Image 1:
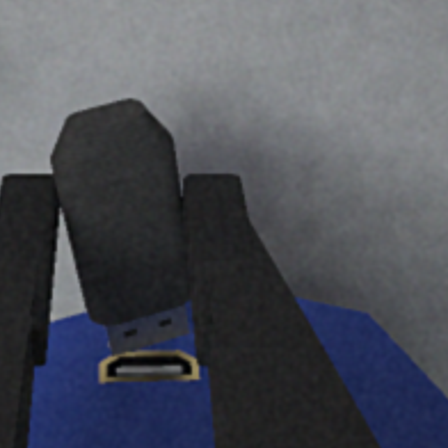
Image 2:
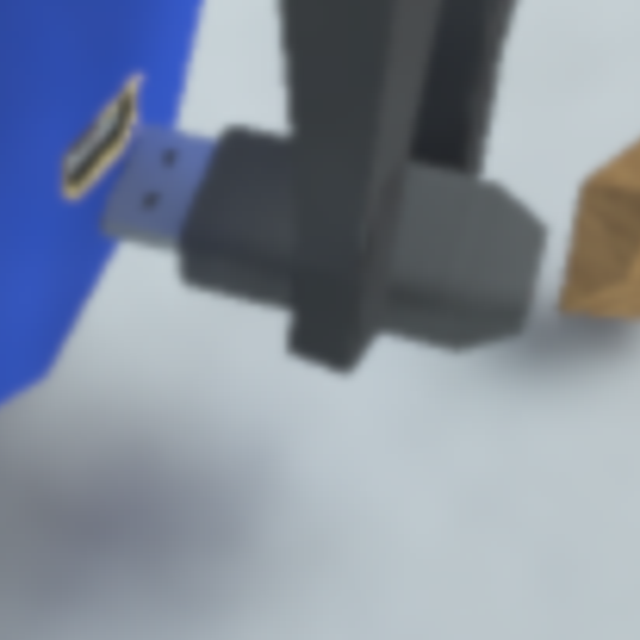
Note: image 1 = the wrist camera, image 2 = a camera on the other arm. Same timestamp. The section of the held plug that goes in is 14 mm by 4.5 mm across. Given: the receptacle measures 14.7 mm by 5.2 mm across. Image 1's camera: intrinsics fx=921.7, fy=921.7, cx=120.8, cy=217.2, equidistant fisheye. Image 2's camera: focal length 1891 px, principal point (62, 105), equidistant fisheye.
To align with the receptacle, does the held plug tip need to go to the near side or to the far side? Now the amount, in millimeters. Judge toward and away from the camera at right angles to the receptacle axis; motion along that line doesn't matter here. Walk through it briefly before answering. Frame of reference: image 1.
Image 1: tip at (148, 338), receptacle at (149, 366)
Image 2: tip at (123, 183), receptacle at (100, 143)
Let g be the gap along the axis, d the offset away from image 1's camera, and s the offset to the right in image 1
s ≈ -0.1 mm
In image 1 it looks 4.9 mm out along the axis: 0.72 g + 0.69 d = 4.9
In image 2 it looks 3.3 mm across the axis (down is positive): 0.79 d + 0.61 s = 3.3
Solving: g = 2.7 mm, d = 4.3 mm
=> Near side, 4.3 mm

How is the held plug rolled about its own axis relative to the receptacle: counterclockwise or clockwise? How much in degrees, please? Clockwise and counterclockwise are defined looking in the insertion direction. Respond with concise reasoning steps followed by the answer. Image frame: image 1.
Across its tip, its midline runs from (109, 349) to (185, 326)
Matched to the receptacle, that would run from (108, 342) to (187, 333)
So it's rolled about 14° counterclockwise
=> Counterclockwise, 14°

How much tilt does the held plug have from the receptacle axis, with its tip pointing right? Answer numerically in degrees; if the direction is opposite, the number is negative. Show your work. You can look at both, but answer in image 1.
Tip at (148, 338)
30 mm back along its center line: (120, 196)
If it were straight, that would be at (144, 194)
The difference has a component of 24.2 px left
At about 6.43 px/mm, that's 24.2 / 6.43 = 3.8 mm
Its rear end leans asin(3.8 / 30) = 7° that way, so its tip points right
=> 7

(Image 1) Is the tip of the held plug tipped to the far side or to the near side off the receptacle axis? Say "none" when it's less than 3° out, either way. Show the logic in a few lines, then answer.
If it were straight, the held plug would be seen about 48° from end-on
It's seen about 48° from end-on
Its rear end leans 48 - 48 = 0°
=> none
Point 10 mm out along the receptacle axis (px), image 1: (148, 322)
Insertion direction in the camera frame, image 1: [0.03, 0.82, 0.57]
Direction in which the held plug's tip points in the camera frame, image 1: [0.16, 0.81, 0.56]
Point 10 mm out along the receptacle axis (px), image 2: (186, 171)
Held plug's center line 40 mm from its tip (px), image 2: (492, 269)
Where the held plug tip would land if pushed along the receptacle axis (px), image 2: (99, 175)
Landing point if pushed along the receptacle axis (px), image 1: (148, 349)

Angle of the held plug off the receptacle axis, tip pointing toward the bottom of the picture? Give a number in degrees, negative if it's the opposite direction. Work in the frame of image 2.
5

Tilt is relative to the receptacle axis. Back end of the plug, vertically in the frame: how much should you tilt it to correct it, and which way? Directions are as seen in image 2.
5°, down
